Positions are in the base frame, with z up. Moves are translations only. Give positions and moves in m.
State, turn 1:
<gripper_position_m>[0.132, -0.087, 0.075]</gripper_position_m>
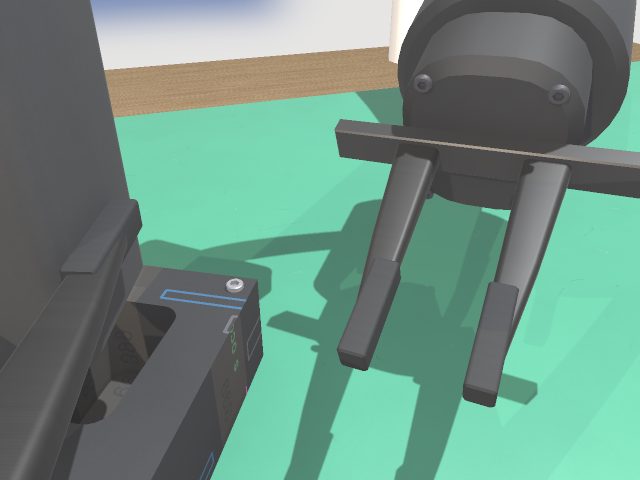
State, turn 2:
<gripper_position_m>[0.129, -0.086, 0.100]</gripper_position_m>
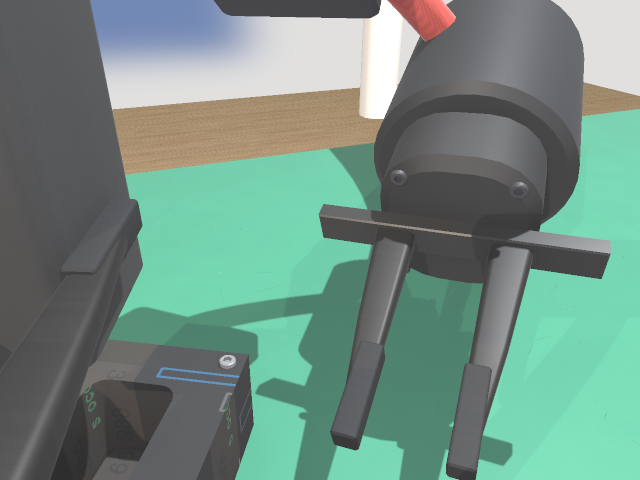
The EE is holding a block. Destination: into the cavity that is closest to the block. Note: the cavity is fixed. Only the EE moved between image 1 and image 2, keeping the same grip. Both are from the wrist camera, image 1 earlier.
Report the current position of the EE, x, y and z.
[0.129, -0.086, 0.100]
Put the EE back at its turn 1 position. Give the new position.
[0.132, -0.087, 0.075]
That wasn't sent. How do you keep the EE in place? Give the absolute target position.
[0.129, -0.086, 0.100]
